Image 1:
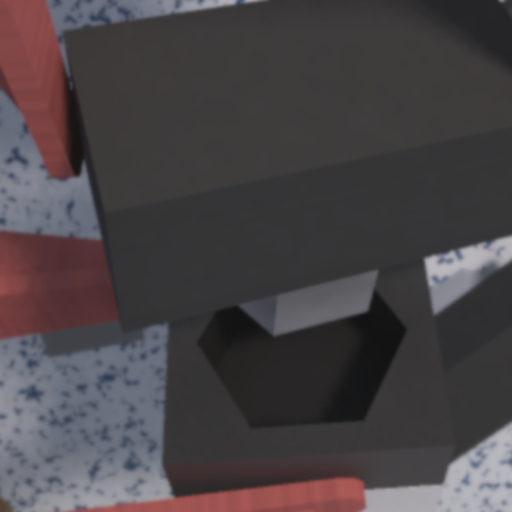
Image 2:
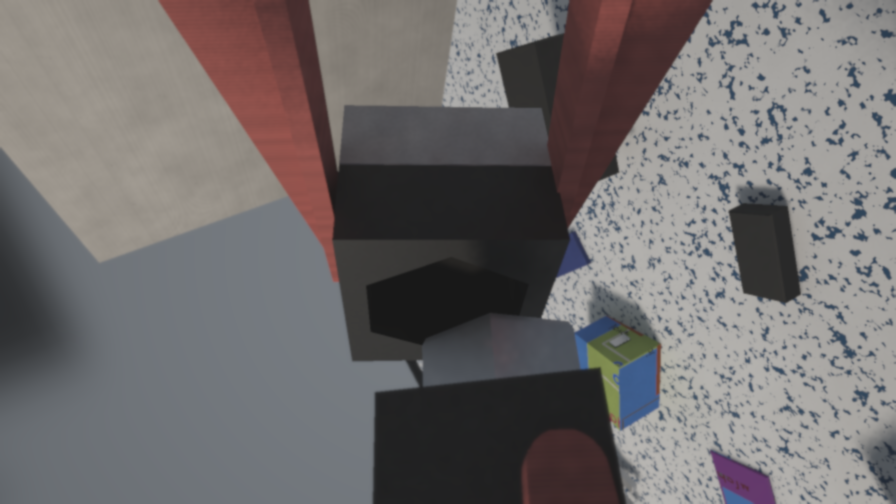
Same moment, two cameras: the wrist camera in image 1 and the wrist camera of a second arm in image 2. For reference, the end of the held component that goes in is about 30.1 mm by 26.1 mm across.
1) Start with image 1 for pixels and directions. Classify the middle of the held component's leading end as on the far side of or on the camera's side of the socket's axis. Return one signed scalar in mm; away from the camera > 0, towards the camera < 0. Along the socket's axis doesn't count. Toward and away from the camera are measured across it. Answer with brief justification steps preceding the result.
Image 1: leading end at (294, 257), socket at (302, 335)
Image 2: leading end at (501, 344), socket at (445, 309)
Let g be the gap along the axis, d the offset away from image 1's camera, and s the offset to the right in image 1
s ≈ -0.8 mm
In image 1 it looks 12.4 mm out along the axis: 0.46 g + 0.89 d + 0.01 s = 12.4
In image 2 it looks 7.0 mm out along the axis: 0.86 g + 0.05 d + 0.51 s = 7.0
Solving: g = 8.0 mm, d = 9.8 mm
=> 9.8

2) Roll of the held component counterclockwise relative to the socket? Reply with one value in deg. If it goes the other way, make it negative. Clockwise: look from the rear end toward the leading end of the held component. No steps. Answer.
15

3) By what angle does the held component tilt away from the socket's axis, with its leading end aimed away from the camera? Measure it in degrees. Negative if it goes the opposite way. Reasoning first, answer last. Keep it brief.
If it were straight, the held component would be seen about 32° from end-on
It's seen about 33° from end-on
Its rear end leans 33 - 32 = 1° away from the camera, so its leading end points towards the camera
=> -1

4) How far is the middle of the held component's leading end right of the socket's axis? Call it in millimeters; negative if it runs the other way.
-0.8

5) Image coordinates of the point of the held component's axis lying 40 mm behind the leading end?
(316, 86)

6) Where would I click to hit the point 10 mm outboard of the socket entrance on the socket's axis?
(301, 305)

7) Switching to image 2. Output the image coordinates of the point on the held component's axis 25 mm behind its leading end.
(515, 491)

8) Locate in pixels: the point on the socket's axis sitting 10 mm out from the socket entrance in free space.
(448, 357)

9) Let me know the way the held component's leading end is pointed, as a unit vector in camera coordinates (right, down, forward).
[-0.05, -0.86, 0.52]

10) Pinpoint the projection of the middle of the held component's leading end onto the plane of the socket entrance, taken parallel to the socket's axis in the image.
(496, 306)

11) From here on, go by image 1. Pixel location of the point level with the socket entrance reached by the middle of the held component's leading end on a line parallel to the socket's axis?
(295, 283)
